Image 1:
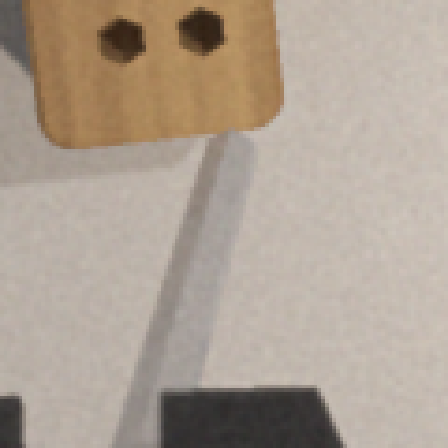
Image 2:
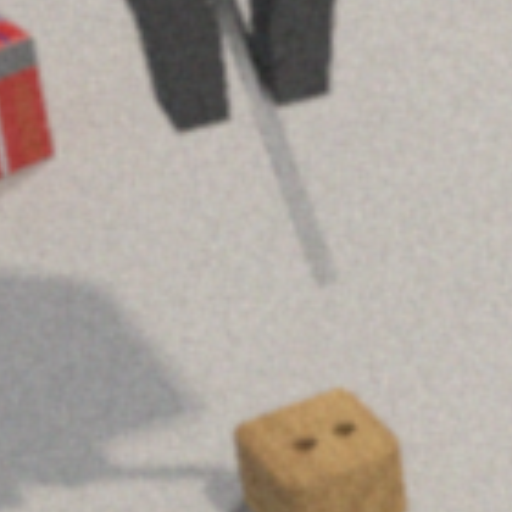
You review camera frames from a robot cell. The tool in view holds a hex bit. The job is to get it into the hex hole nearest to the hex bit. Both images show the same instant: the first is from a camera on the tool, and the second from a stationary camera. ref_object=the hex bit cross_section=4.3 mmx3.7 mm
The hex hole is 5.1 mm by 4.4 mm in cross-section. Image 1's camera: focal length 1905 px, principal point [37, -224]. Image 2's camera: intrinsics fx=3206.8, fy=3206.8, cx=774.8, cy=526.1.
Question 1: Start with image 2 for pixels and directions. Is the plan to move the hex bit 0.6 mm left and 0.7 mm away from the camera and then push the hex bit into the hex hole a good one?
No. Tilt the hex bit's rear end 9° right and 10° away from the camera, pivoting on its tip. Turn it 5° counterclockwise, as seen from its rear end. Then make that move, and guide it straight in.
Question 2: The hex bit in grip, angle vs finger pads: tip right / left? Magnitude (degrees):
Right, 12°
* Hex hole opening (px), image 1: [201, 31]
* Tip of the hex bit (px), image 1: [232, 151]
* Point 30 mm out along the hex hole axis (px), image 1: [225, 132]
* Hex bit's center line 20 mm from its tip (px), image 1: [196, 277]
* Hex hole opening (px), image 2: [343, 429]
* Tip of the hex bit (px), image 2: [326, 279]
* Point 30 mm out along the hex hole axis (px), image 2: [324, 288]
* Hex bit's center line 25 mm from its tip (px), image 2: [287, 173]
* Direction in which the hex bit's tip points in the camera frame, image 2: [0.16, 0.65, 0.74]
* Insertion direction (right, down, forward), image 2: [0.03, 0.80, 0.60]
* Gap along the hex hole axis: 32.3 mm
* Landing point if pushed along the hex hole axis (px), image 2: [346, 431]
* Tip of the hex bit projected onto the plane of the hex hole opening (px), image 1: [205, 39]
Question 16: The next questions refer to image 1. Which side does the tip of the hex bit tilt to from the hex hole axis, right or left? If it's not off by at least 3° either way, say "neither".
Right
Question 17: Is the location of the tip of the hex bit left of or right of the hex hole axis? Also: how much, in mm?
Right, 0.2 mm
